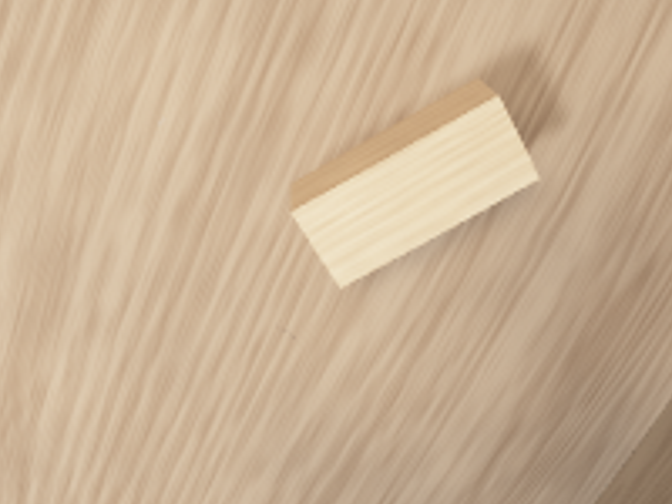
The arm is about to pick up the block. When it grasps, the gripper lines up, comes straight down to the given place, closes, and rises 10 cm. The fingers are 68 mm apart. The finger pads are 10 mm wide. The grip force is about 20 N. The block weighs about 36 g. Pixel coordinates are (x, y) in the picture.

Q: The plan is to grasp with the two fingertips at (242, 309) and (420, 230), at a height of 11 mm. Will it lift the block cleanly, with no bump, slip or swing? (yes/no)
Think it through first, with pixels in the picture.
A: Way in: a finger hits the block at (423, 239).
Answer: no
